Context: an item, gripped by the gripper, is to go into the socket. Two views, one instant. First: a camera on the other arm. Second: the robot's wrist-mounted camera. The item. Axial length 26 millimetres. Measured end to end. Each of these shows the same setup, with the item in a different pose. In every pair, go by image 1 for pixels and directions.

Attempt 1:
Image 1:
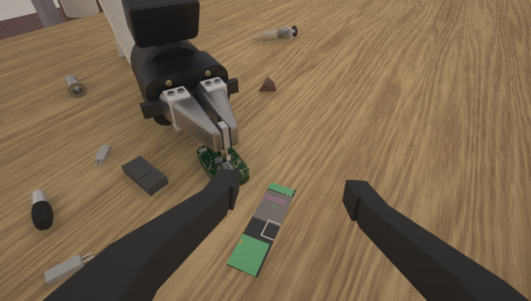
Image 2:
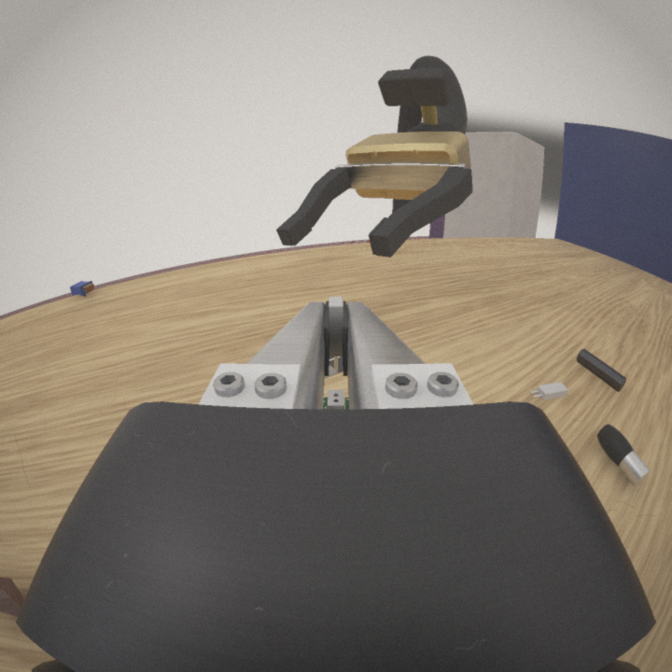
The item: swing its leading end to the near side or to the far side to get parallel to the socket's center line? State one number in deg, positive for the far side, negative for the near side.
0

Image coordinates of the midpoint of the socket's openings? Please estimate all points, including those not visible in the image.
(227, 165)

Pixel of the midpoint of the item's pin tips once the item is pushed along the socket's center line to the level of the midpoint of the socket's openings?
(227, 165)

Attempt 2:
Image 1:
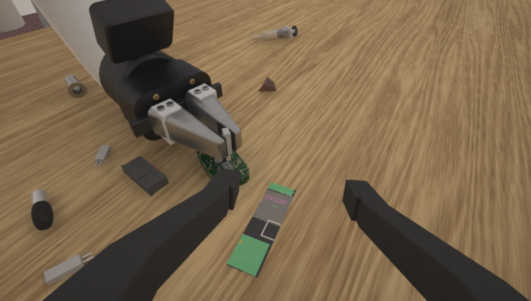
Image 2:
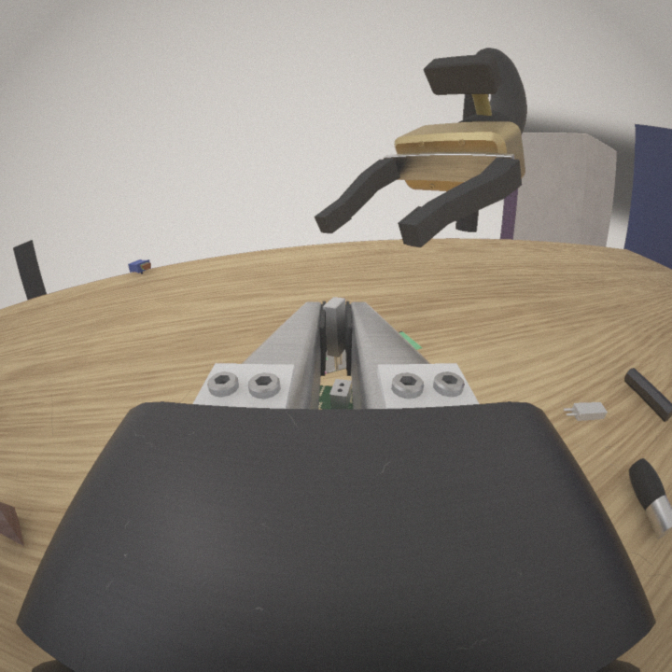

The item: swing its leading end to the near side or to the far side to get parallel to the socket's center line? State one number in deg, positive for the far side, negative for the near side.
2

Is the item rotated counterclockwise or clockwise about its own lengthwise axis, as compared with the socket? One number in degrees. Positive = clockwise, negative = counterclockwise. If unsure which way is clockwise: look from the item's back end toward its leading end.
11

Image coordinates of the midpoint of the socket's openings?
(227, 165)

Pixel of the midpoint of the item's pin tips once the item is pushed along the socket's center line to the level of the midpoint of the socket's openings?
(229, 166)

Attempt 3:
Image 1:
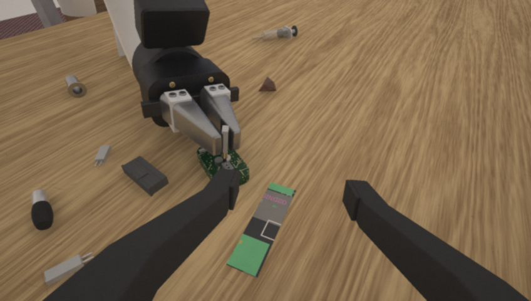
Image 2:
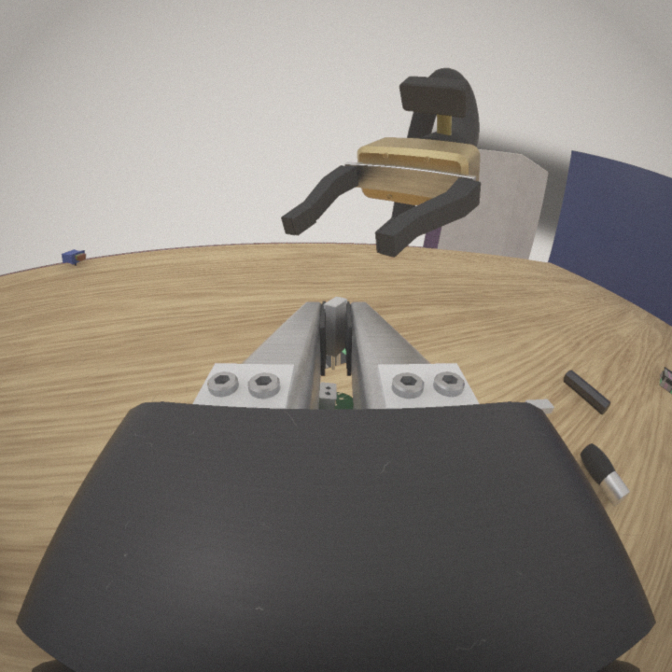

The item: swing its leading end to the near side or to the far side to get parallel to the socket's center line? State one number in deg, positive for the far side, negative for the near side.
3

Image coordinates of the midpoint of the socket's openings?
(227, 165)

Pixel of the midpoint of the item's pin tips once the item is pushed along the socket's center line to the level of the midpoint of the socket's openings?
(225, 166)
